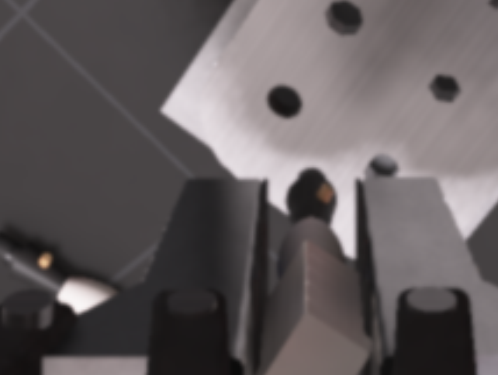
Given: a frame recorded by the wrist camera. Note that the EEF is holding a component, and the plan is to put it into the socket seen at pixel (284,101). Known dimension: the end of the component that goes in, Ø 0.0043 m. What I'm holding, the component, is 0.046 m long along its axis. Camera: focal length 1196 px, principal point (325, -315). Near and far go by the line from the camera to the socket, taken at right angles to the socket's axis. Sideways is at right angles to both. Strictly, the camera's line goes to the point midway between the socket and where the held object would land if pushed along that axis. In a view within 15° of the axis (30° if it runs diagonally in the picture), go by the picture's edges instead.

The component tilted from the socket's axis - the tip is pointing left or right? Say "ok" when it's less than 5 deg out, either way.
Left

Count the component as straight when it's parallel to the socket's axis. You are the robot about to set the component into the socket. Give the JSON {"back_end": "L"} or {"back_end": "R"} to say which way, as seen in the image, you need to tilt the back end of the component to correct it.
{"back_end": "L"}

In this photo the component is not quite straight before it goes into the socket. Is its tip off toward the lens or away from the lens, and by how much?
Away from the lens, 18°

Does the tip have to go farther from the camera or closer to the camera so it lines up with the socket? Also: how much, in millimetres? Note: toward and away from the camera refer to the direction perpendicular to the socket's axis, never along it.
0 mm
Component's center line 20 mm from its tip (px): (311, 250)
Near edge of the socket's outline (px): (290, 88)
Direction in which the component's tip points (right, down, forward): [-0.01, 0.01, 1.00]
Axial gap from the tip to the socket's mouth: 13 mm
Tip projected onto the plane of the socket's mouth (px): (333, 130)
